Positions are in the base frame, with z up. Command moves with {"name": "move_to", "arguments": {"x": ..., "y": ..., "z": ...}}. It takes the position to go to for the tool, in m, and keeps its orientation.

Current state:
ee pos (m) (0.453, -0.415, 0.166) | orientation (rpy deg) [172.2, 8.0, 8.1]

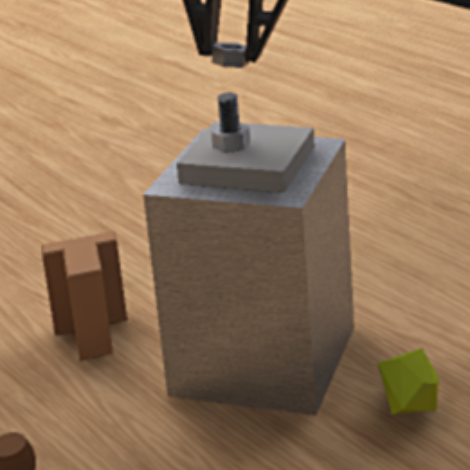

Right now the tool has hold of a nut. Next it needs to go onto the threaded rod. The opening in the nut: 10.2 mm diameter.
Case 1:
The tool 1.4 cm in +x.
{"name": "move_to", "arguments": {"x": 0.467, "y": -0.415, "z": 0.166}}
